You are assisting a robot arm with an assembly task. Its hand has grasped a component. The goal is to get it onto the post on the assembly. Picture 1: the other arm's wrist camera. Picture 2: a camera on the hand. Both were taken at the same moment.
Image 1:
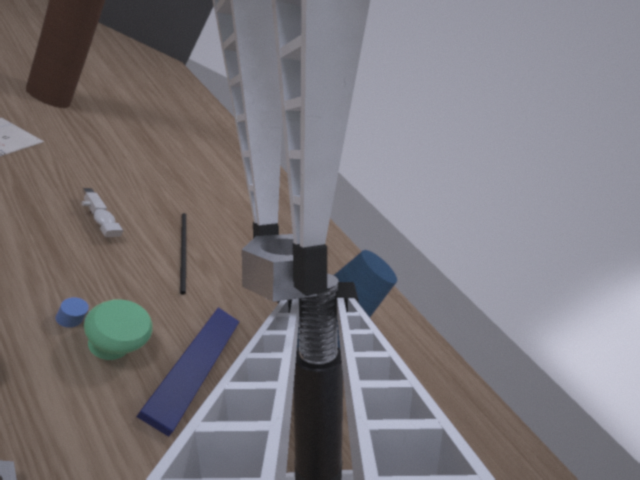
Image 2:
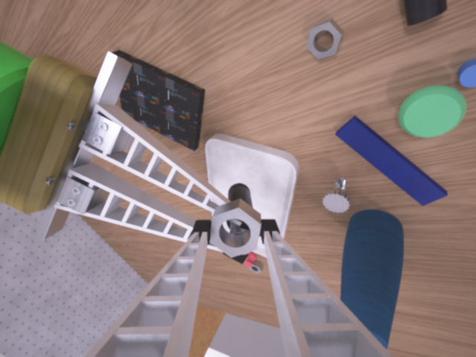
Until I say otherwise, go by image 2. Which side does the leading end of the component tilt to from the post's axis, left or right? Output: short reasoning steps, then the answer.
Leading end at [236, 221]
10 mm back along its center line: [235, 230]
If it were straight, that would be at [237, 229]
The difference has a component of 1.7 px left
At about 1.86 px/mm, that's 1.7 / 1.86 = 0.9 mm
Its rear end leans asin(0.9 / 10) = 5° that way, so its leading end points right
Final answer: Right

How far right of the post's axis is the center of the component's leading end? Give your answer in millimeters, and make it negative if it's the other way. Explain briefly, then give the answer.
Leading end at [236, 221], post at [242, 243]
Gap along the axis ≈ 2.9 mm
Pushed straight on, it lands at [236, 219]
Its miss has a component of 4.3 px left
Scale that way ≈ 1.68 px/mm
Offset = 4.3 / 1.68 = 2.6 mm
Final answer: -2.6

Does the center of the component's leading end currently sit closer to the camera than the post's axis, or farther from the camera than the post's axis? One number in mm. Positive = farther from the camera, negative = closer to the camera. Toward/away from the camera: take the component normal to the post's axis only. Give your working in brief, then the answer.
Image 2: leading end at [236, 221], post at [242, 243]
Image 1: leading end at [284, 282], post at [318, 279]
Let g be the gap along the axis, d the offset away from image 2's camera, and s the offset to the right in image 2
s ≈ -2.6 mm
In image 2 it looks -12.3 mm out along the axis: 0.49 g + 0.87 d + 0.01 s = -12.3
In image 1 it looks -1.1 mm out along the axis: 0.93 g + 0.19 d + 0.31 s = -1.1
Solving: g = 2.9 mm, d = -15.7 mm
Final answer: -15.7

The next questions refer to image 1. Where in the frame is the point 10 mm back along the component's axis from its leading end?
[285, 256]

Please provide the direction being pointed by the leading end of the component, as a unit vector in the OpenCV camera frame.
[-0.06, 0.95, 0.32]

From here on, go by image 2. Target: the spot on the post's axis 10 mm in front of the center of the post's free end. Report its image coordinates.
[242, 252]

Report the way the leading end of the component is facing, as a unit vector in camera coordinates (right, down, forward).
[0.08, -0.28, 0.96]

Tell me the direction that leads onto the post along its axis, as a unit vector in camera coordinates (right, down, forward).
[-0.01, -0.26, 0.97]

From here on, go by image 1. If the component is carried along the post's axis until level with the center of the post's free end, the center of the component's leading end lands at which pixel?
[284, 289]
